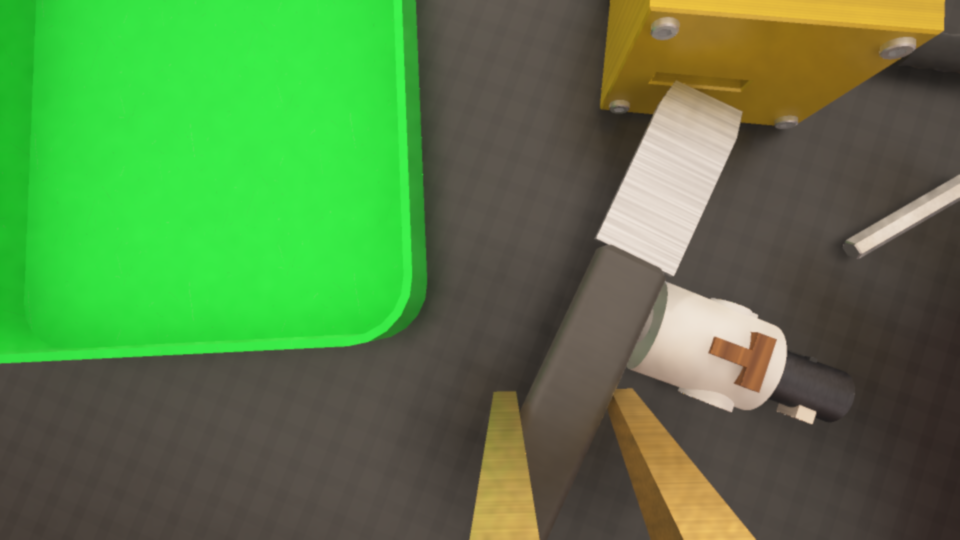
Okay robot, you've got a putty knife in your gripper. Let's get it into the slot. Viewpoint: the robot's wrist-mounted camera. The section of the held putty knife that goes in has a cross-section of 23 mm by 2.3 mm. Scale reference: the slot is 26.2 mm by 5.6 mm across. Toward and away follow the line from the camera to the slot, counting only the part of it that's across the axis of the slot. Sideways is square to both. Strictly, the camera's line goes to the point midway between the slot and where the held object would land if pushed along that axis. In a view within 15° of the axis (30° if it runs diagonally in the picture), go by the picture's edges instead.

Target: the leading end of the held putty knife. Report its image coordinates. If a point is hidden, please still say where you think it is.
(708, 96)
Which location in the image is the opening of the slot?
(699, 82)
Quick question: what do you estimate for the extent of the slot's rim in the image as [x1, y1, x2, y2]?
[651, 73, 750, 90]
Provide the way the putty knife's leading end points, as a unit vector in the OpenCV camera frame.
[0.44, -0.89, 0.08]
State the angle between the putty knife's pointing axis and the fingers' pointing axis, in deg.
63.6
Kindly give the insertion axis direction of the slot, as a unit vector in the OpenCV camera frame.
[0.12, -0.99, 0.09]
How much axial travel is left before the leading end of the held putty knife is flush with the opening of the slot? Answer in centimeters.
0.7 cm
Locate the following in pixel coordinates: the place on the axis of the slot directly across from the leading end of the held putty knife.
(697, 106)
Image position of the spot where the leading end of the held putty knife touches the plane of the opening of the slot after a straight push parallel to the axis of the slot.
(710, 71)
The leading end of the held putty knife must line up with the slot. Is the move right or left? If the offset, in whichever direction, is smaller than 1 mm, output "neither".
left
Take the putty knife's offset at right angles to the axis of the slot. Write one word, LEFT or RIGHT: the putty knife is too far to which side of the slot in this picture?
RIGHT
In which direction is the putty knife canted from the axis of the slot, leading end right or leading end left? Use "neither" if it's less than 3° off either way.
right
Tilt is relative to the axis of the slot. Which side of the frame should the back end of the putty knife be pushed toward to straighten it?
Right
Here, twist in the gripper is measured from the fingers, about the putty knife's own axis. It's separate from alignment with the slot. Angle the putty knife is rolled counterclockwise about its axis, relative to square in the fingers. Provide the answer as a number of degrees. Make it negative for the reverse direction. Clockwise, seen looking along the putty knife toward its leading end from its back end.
0.1
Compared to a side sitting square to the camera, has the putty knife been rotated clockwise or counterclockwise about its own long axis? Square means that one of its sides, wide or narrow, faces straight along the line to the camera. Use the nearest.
clockwise
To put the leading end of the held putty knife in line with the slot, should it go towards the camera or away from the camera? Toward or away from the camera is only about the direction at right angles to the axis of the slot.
away
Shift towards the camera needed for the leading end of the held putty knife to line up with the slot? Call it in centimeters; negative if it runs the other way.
-0.6
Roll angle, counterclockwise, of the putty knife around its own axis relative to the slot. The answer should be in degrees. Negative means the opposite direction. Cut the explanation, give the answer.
-3.1
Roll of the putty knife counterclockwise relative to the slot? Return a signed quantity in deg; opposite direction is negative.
-3.1
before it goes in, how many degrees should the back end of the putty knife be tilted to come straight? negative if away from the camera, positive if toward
-8.1°
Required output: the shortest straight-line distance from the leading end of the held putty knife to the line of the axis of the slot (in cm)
0.6
